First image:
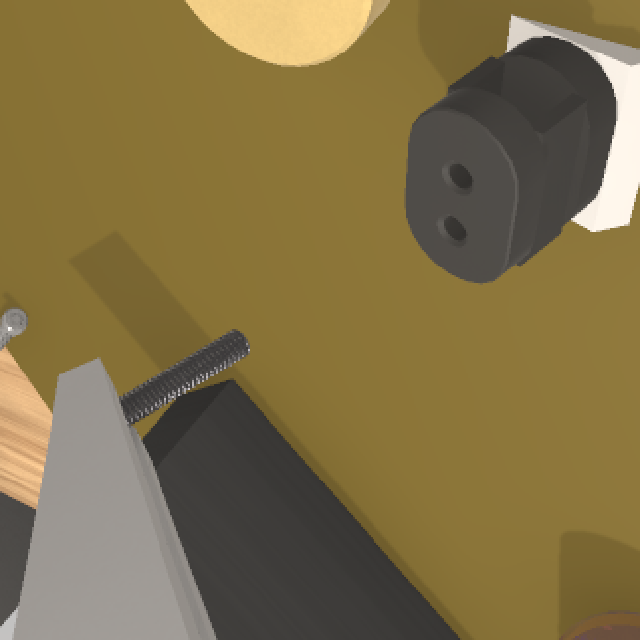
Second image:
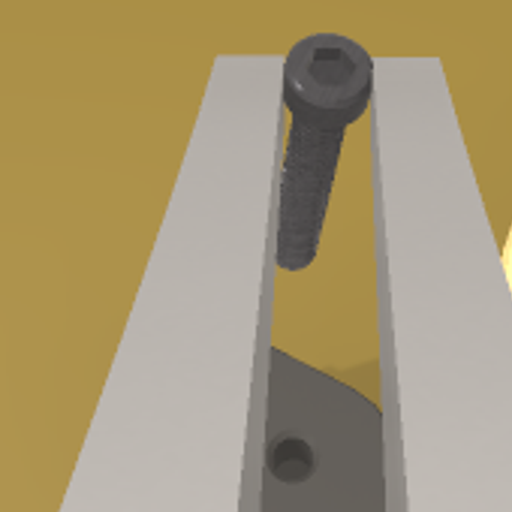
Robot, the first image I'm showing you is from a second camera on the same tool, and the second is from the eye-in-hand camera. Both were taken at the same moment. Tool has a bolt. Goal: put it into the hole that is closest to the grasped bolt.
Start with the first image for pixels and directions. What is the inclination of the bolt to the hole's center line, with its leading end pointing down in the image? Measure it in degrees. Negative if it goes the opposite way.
+5
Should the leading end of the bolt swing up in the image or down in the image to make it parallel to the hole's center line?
Up
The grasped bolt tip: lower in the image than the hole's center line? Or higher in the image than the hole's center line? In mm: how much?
0 mm
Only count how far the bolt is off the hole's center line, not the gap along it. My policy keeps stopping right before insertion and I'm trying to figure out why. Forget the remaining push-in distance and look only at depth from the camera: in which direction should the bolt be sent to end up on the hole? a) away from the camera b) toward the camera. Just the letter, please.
a
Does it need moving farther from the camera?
Yes.
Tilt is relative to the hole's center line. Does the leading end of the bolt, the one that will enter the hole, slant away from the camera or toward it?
away
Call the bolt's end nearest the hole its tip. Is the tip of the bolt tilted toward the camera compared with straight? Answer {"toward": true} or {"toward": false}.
{"toward": false}
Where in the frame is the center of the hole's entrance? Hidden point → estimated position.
(457, 178)
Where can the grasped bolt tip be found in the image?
(240, 341)
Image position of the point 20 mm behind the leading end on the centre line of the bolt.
(145, 399)
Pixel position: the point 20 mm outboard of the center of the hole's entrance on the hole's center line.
(381, 235)
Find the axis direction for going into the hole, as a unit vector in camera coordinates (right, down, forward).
[0.77, -0.54, 0.35]
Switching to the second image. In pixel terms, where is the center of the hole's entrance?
(293, 455)
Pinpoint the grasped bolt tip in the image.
(292, 249)
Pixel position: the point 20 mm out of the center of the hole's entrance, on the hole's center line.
(291, 388)
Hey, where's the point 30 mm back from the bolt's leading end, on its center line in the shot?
(327, 82)
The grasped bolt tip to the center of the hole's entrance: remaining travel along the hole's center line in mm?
54 mm
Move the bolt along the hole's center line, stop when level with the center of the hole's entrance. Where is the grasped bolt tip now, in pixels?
(296, 462)
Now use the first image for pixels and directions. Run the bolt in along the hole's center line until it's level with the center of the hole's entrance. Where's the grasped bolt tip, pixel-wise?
(460, 176)
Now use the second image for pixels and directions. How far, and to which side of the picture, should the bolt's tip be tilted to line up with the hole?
6° to the right
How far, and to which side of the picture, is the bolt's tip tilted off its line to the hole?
6° to the left
